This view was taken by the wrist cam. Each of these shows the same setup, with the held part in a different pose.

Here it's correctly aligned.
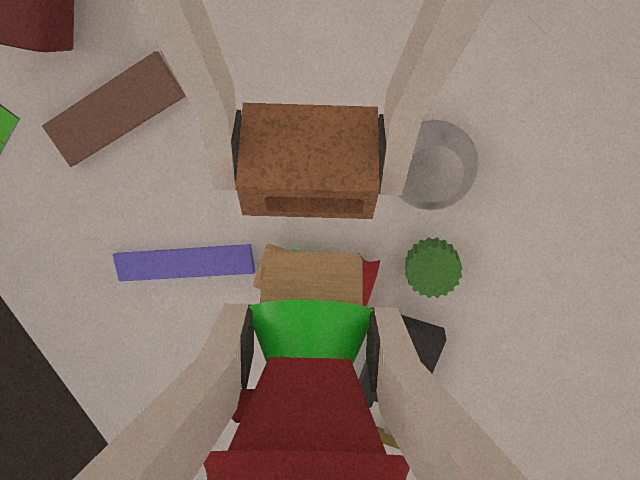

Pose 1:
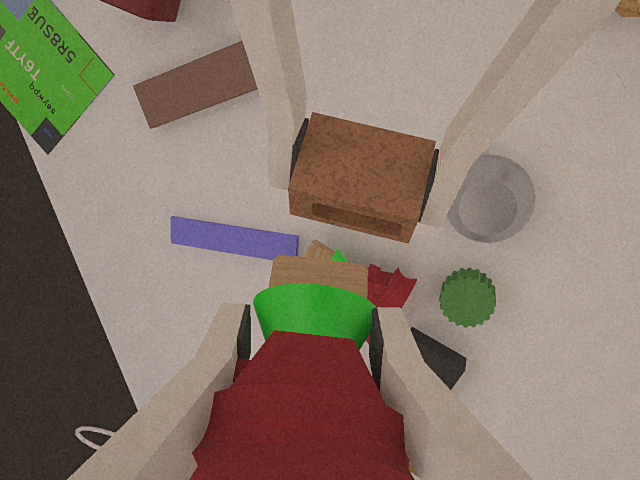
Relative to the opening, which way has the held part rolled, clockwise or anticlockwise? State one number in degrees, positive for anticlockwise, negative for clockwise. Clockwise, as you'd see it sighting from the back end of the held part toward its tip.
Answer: 0

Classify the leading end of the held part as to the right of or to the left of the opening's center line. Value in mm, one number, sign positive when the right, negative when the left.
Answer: -7.1
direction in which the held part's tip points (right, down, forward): [0.07, -0.69, 0.72]

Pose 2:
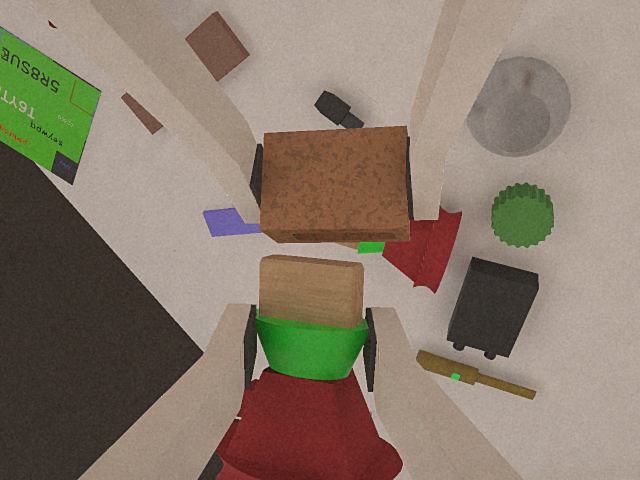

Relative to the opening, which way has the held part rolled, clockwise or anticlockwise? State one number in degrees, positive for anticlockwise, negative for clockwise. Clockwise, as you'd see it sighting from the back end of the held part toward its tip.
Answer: 12

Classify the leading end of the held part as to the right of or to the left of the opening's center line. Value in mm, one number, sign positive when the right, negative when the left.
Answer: -9.4
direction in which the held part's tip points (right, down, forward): [0.03, -0.99, -0.14]

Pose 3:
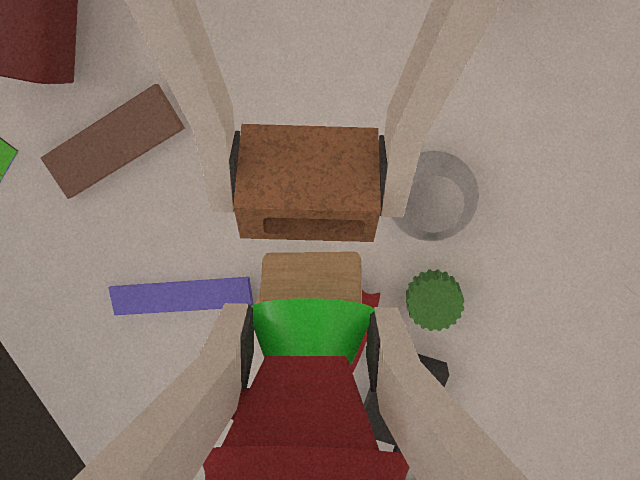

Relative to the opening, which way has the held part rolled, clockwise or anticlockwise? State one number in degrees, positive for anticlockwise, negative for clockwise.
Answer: 7

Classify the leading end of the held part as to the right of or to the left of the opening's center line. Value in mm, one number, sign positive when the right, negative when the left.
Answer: -0.1
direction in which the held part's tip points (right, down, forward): [0.03, -0.91, 0.41]

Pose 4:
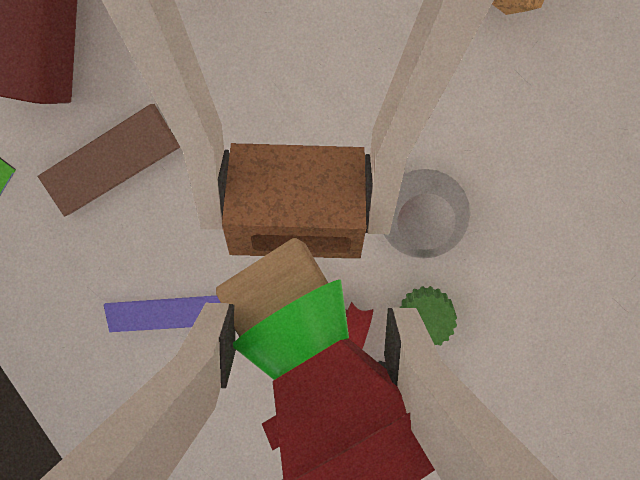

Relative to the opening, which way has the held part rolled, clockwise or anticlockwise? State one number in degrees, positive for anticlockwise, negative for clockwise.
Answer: 19

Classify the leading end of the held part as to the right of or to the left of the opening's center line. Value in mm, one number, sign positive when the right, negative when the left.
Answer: -12.4
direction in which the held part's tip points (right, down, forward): [-0.50, -0.84, 0.23]

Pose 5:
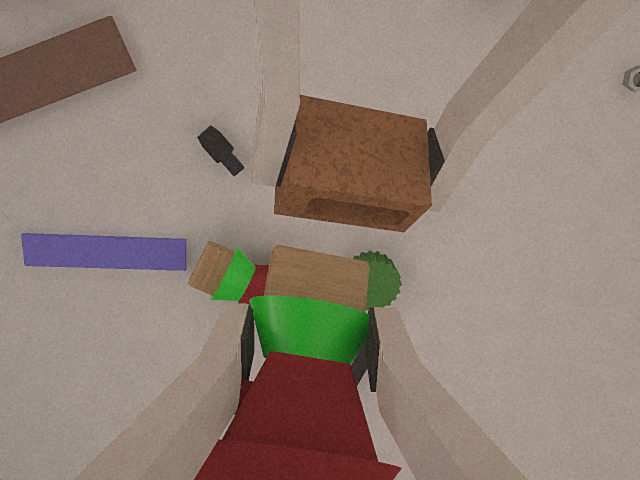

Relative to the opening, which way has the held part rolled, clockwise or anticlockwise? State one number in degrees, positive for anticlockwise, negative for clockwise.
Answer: 5

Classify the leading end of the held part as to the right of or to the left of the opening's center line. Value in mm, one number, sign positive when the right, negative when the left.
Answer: -10.9
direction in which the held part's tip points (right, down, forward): [0.12, -0.91, 0.39]

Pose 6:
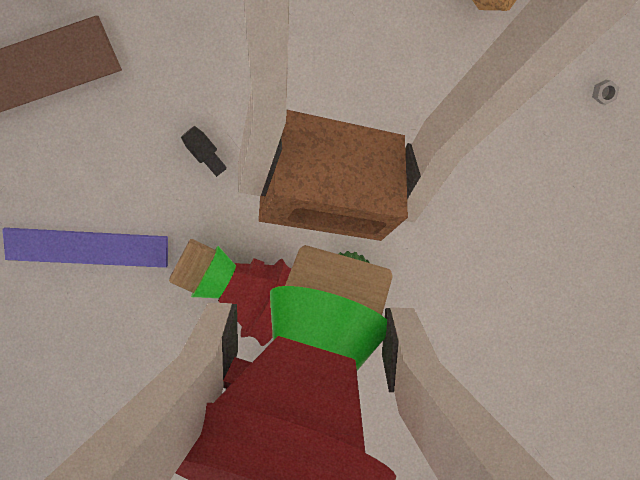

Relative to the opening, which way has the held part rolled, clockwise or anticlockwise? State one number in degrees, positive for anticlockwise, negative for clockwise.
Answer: 18

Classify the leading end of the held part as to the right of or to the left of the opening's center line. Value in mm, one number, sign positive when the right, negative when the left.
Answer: 2.7
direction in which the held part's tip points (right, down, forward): [0.29, -0.81, 0.51]

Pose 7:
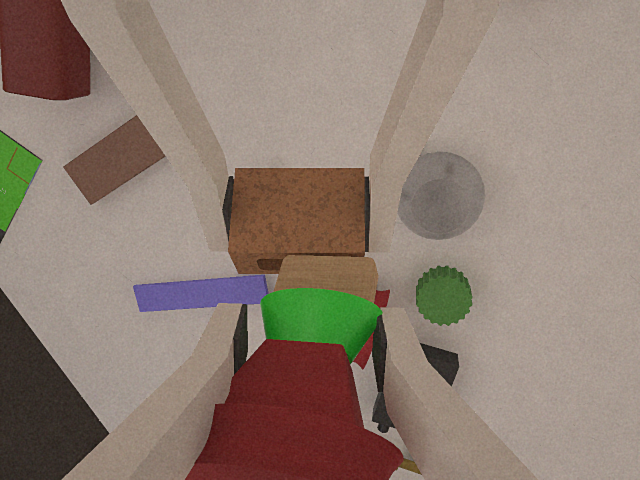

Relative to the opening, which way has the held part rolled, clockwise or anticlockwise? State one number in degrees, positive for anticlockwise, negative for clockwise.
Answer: 12

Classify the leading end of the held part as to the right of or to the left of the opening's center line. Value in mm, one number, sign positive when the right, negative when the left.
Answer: 8.4
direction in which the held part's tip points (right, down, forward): [0.20, -0.78, 0.60]
